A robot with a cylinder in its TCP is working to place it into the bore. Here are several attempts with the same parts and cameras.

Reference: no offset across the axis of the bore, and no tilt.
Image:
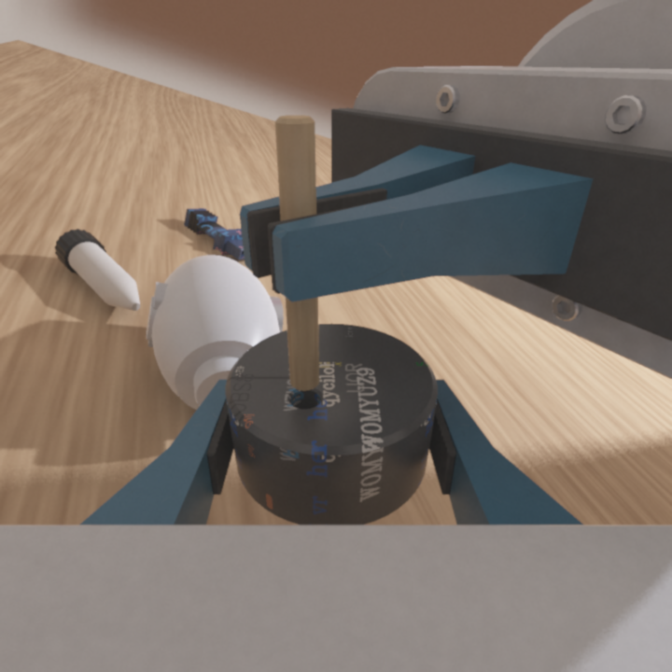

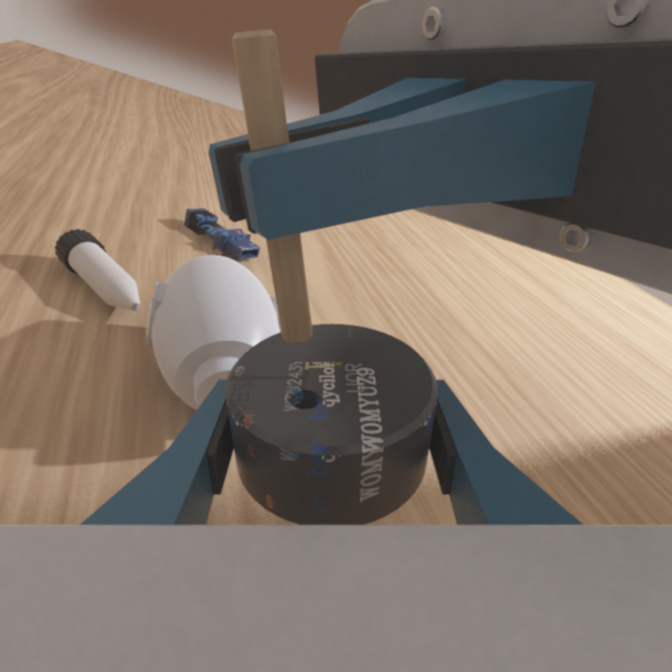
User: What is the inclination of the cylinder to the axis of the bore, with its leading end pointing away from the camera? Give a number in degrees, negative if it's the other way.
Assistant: 2

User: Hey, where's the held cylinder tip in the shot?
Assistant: [297, 337]

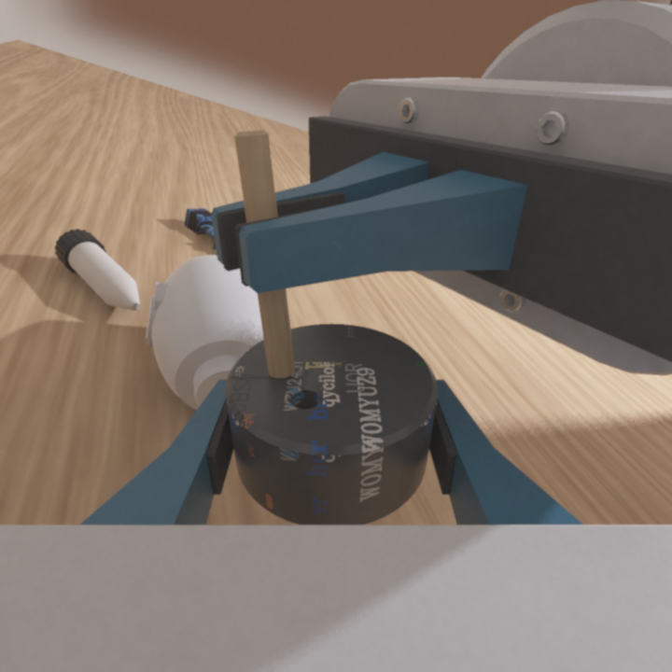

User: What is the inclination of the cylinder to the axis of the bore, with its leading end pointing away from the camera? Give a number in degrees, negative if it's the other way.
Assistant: -5

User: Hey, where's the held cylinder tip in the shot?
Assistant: [282, 373]

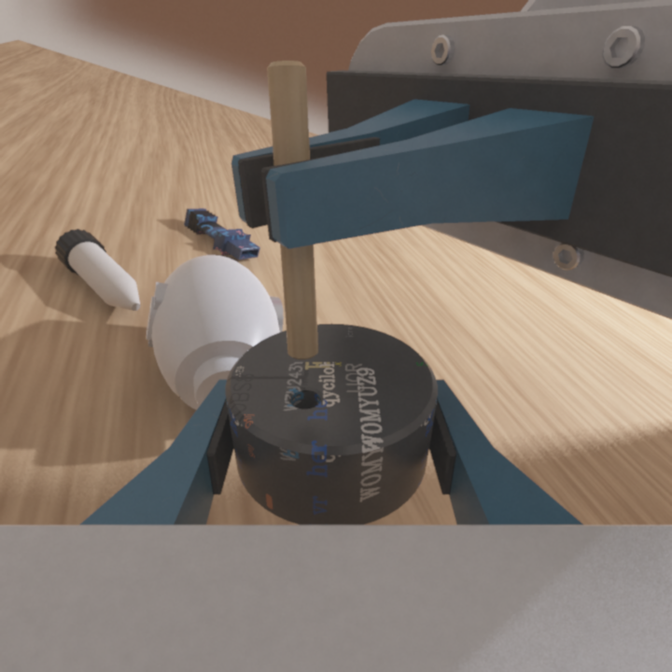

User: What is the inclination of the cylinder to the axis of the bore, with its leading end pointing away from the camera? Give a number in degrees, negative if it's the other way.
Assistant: -8

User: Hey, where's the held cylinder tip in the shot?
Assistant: [303, 354]

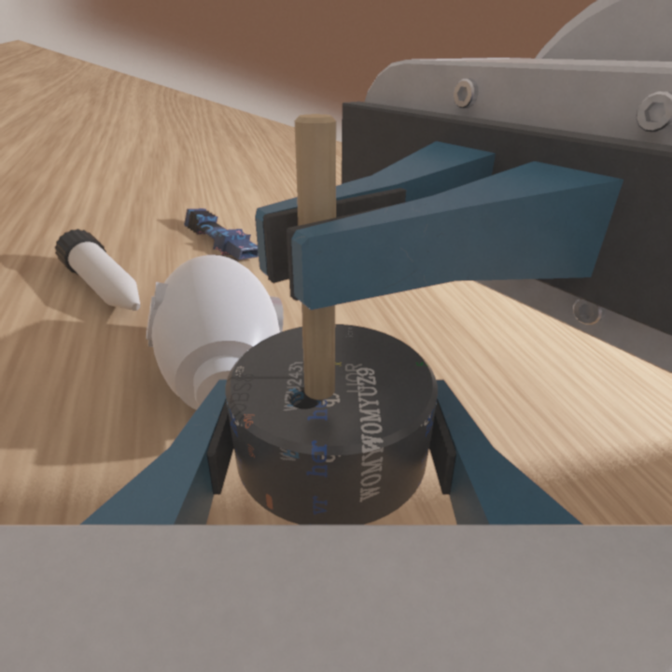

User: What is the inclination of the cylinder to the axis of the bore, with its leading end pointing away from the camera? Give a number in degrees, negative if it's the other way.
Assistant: 0

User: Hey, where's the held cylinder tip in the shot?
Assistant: [319, 392]

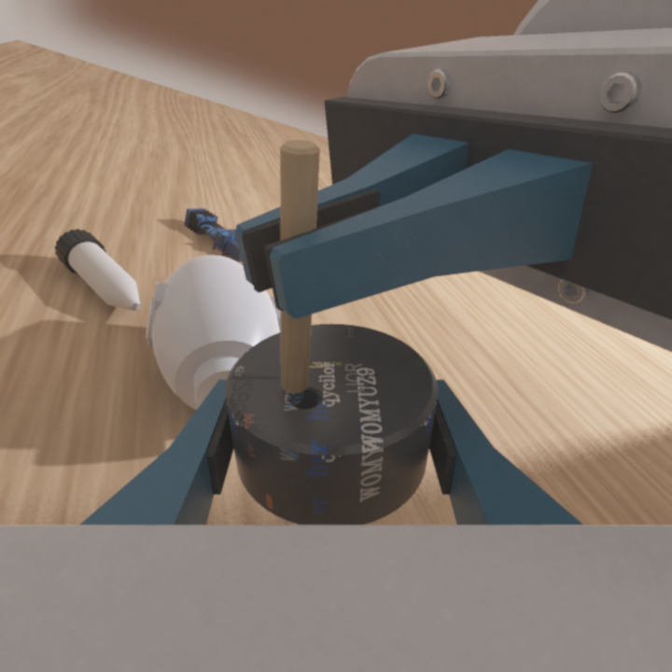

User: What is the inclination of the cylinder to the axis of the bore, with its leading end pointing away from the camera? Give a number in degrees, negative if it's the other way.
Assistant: 6

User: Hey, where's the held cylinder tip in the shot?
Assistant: [294, 385]

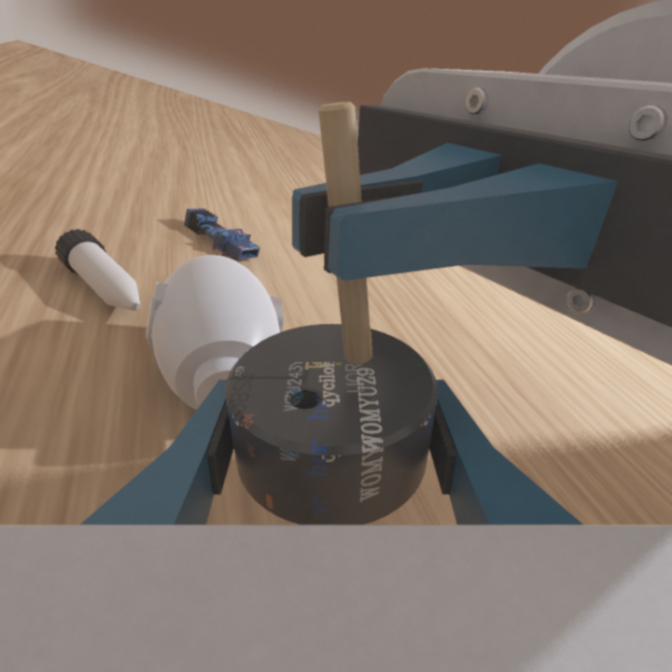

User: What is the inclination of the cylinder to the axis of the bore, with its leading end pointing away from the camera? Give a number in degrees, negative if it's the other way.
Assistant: -1

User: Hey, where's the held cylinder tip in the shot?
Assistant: [358, 358]
